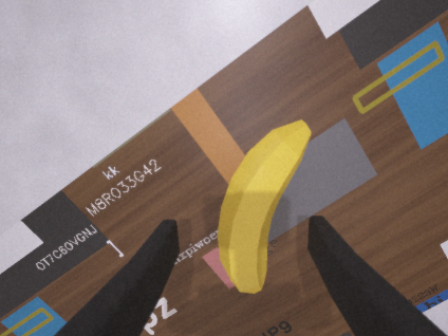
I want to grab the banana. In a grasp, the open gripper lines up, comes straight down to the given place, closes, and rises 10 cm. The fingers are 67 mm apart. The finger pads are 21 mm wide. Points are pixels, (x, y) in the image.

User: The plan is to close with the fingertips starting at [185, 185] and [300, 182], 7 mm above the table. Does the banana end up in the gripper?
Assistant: Yes.
